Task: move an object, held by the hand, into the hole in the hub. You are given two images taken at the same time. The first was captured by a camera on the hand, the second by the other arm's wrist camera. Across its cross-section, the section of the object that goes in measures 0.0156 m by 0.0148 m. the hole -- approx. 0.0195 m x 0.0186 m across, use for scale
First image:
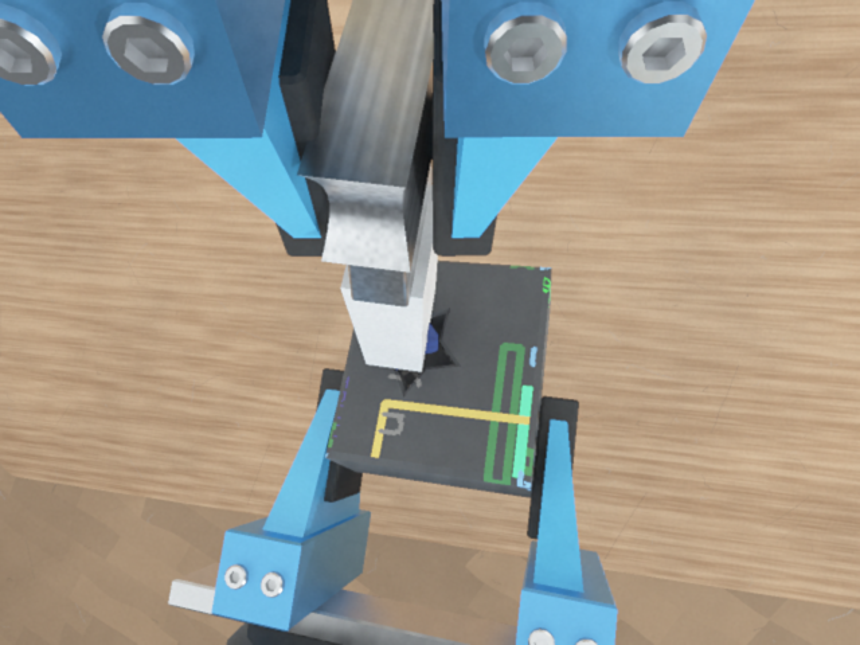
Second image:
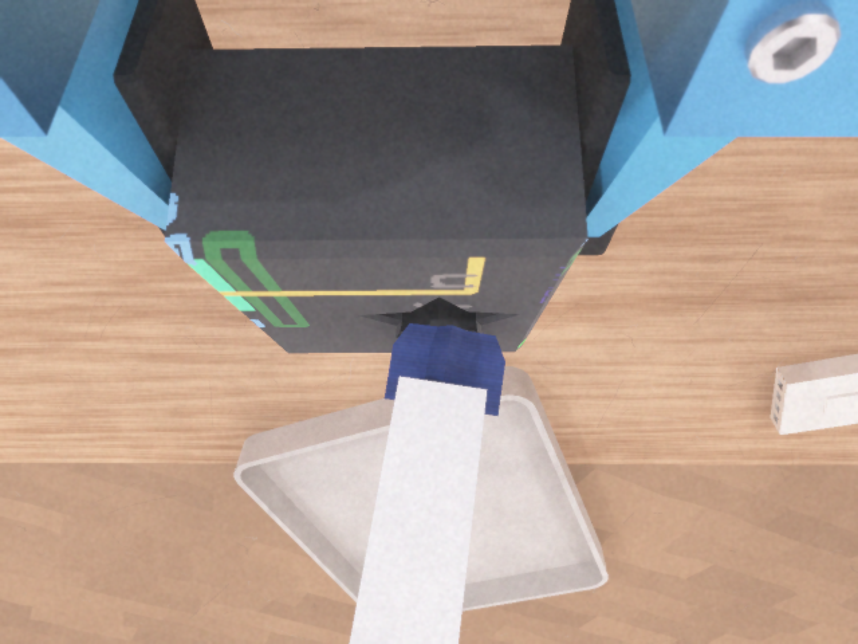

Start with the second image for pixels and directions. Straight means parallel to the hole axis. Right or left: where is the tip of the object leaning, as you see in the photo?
right

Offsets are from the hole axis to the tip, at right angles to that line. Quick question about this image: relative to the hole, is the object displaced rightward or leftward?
It's displaced rightward.

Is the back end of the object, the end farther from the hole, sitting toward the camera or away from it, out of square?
Away from it

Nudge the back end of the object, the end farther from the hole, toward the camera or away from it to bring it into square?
Toward the camera
